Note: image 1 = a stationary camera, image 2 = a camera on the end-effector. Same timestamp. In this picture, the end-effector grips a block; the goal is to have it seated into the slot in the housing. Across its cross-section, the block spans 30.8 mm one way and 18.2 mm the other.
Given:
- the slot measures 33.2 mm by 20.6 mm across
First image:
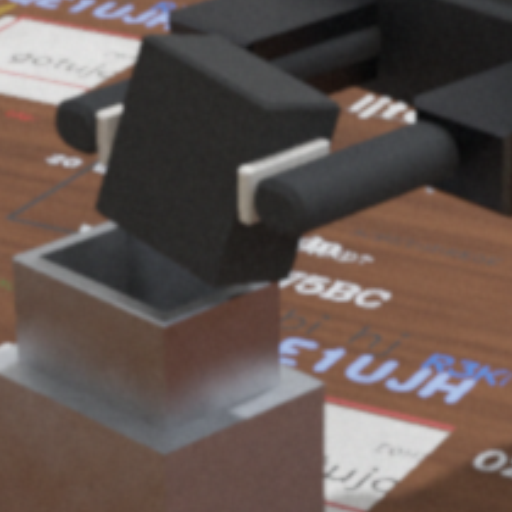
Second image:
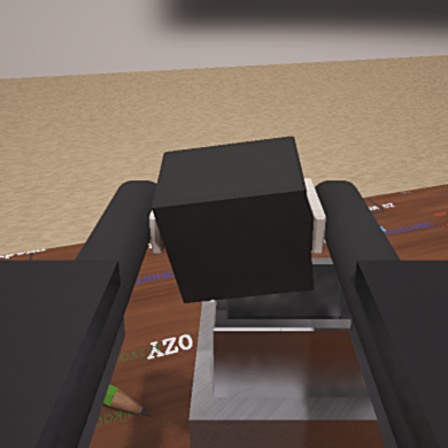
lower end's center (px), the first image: (190, 248)
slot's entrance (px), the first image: (144, 266)
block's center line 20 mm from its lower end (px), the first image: (221, 139)
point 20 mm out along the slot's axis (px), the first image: (141, 159)
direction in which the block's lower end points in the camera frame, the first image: [-0.29, 0.89, 0.36]
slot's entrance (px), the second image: (291, 289)
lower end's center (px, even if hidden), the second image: (247, 266)
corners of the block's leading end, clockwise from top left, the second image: (193, 247), (299, 235), (310, 289), (188, 302)
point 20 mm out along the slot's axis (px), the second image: (294, 220)
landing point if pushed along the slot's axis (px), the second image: (247, 289)
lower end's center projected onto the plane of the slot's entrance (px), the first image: (191, 286)
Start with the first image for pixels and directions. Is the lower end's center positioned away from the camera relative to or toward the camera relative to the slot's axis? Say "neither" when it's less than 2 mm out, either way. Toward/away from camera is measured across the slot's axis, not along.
toward
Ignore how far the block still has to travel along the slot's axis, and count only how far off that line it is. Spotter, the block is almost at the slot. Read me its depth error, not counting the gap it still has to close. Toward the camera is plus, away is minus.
+8.5 mm
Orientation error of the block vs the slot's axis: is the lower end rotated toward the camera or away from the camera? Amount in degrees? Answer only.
4° toward
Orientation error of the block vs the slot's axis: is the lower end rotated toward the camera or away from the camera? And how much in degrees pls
4° toward
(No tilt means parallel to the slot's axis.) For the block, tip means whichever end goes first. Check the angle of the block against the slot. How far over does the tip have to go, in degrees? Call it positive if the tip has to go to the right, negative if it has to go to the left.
+17°
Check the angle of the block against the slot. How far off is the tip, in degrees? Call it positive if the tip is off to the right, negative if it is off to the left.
-17°
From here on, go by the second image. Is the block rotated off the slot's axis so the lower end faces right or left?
right
